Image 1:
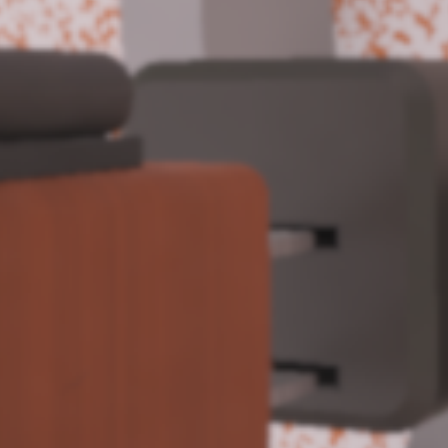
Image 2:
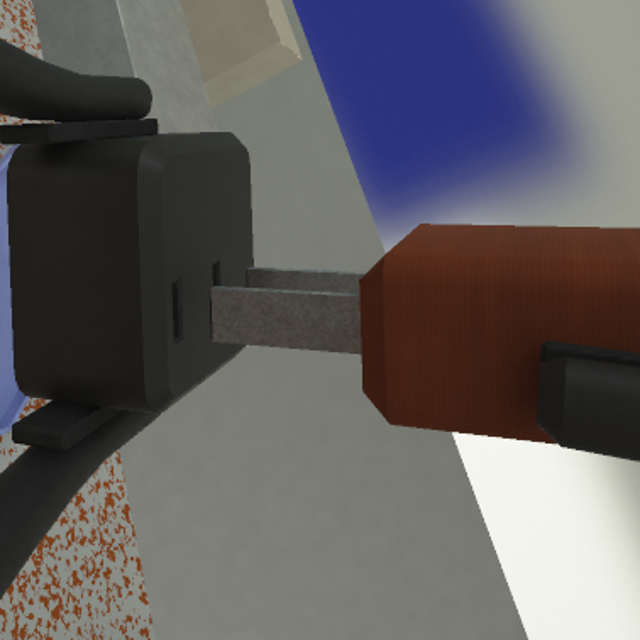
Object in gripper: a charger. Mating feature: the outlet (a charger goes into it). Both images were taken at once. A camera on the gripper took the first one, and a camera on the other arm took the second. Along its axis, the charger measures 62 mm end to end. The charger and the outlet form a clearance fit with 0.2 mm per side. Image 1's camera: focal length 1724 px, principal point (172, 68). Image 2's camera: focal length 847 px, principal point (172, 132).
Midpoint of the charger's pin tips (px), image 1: (284, 309)
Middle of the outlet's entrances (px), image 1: (303, 305)
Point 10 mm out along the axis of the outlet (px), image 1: (256, 318)
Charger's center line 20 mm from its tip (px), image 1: (180, 336)
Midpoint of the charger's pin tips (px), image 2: (230, 301)
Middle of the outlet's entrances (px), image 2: (198, 300)
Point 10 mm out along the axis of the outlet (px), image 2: (273, 304)
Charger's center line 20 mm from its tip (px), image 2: (392, 312)
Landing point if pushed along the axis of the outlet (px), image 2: (198, 299)
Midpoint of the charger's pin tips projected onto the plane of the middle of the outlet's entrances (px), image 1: (303, 304)

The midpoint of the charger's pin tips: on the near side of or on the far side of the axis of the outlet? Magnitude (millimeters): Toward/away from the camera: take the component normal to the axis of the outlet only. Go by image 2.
0.1 mm to the far side

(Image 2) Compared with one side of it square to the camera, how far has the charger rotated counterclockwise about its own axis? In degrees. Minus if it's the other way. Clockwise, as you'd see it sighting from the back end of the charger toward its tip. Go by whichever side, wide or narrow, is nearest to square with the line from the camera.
13

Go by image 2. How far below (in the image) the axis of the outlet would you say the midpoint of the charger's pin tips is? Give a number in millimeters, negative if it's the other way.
0.0

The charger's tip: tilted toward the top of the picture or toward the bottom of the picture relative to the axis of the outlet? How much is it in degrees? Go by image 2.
0°

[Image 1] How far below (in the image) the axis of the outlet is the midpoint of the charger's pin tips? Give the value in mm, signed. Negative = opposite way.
-0.1
